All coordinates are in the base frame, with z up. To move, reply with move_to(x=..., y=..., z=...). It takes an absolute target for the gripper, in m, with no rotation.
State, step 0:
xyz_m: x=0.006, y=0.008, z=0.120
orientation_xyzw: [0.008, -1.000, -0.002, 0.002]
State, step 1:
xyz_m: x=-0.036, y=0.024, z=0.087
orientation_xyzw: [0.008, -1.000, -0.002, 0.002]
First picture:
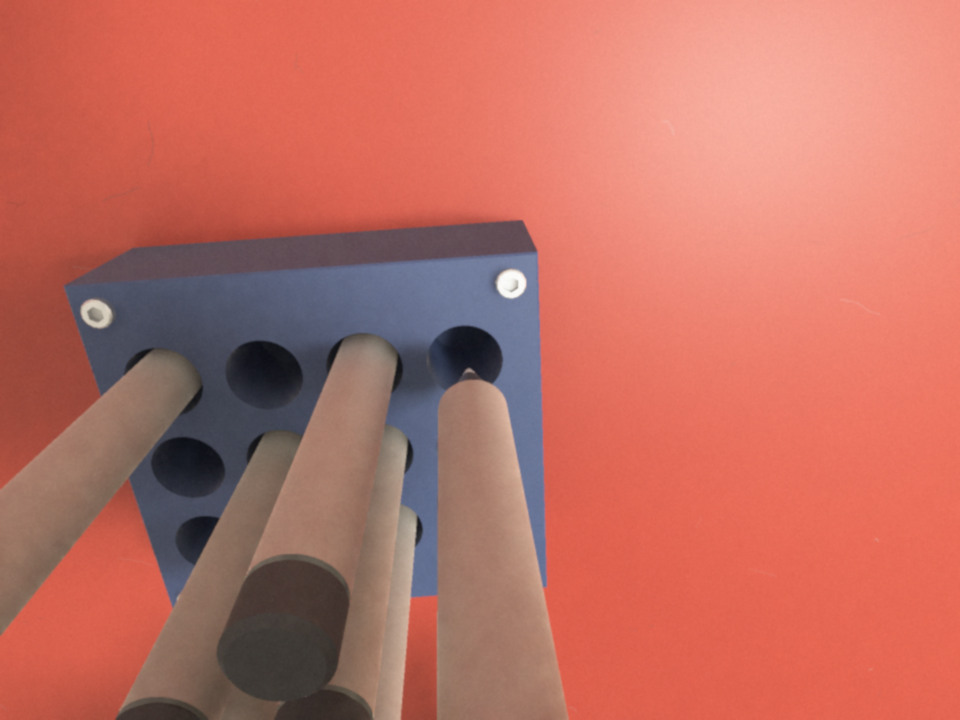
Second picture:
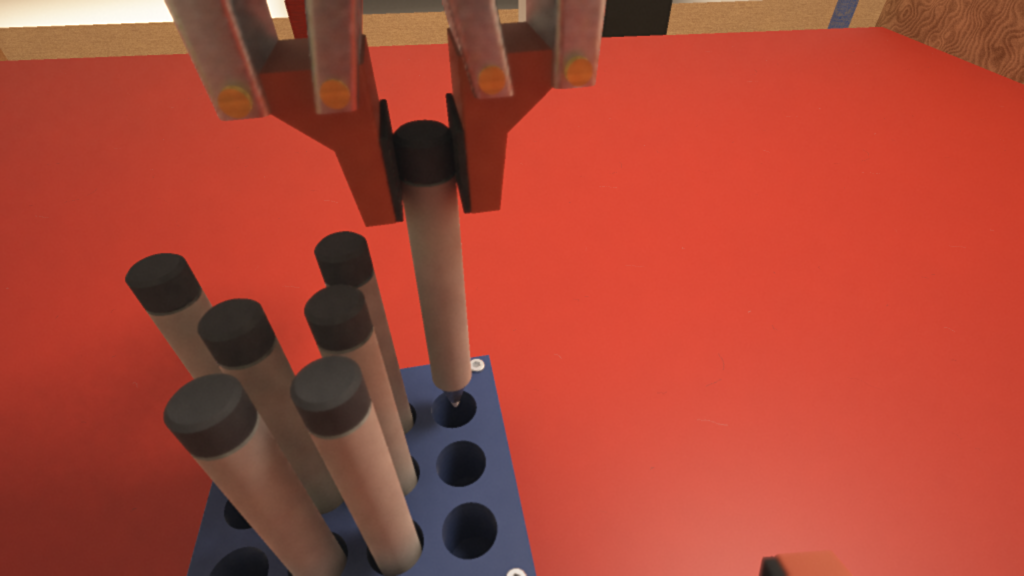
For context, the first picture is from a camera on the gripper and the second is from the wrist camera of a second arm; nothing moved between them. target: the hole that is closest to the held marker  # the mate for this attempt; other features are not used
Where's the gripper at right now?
x=-0.036, y=0.024, z=0.087
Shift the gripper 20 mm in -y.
move_to(x=-0.036, y=0.004, z=0.087)
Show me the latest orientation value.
[0.008, -1.000, -0.002, 0.002]
